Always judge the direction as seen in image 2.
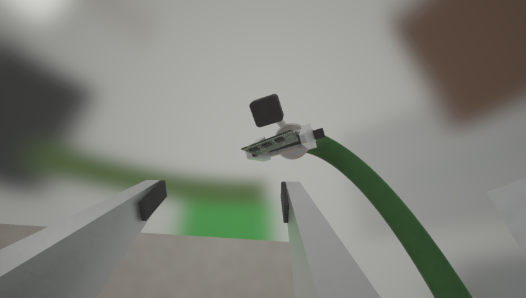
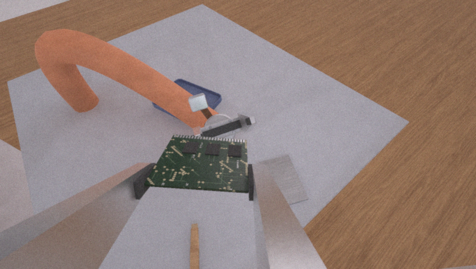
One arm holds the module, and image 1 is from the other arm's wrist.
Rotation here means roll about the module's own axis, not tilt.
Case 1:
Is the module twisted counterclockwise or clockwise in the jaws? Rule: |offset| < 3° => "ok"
clockwise
